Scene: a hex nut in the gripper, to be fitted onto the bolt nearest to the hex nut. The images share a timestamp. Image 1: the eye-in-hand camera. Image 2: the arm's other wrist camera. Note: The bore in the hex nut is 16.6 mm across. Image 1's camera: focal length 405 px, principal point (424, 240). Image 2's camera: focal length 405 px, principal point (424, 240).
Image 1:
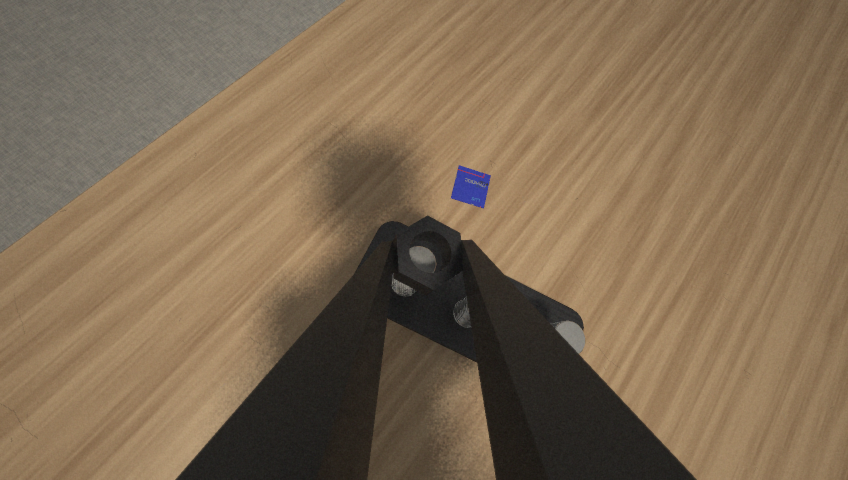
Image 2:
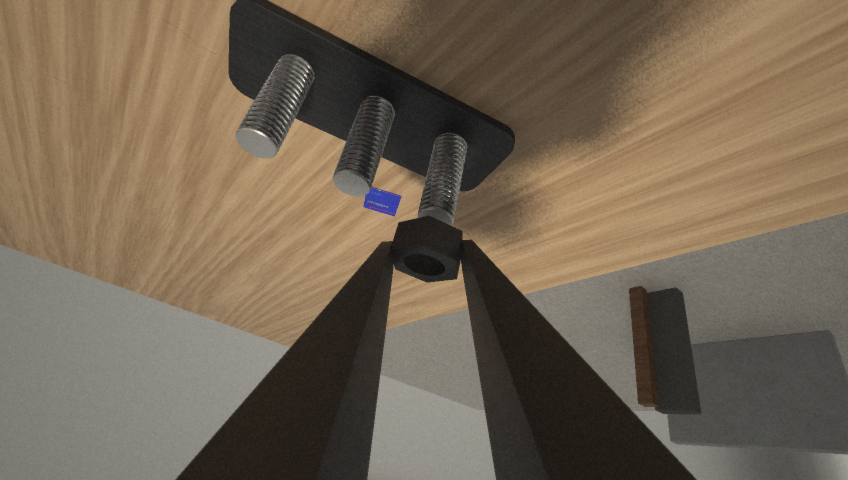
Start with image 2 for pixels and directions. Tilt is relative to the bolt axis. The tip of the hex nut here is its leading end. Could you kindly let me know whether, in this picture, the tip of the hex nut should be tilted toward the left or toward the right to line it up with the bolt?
The tip should be tilted toward the left.

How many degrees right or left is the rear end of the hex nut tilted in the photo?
1.9° left.

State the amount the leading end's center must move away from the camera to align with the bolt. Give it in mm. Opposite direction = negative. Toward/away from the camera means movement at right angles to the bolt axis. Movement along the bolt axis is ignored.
1.0
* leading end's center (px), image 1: (423, 259)
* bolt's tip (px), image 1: (419, 262)
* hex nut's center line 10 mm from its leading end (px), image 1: (428, 254)
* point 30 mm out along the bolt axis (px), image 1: (433, 243)
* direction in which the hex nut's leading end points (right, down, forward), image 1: [-0.22, 0.28, 0.94]
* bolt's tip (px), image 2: (435, 220)
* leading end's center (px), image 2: (431, 236)
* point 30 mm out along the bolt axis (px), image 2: (421, 284)
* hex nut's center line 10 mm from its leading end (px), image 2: (426, 257)
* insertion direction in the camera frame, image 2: [0.18, -0.84, 0.51]
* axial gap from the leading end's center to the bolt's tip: 8.8 mm
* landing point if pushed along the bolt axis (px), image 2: (435, 218)
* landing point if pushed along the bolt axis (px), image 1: (419, 264)
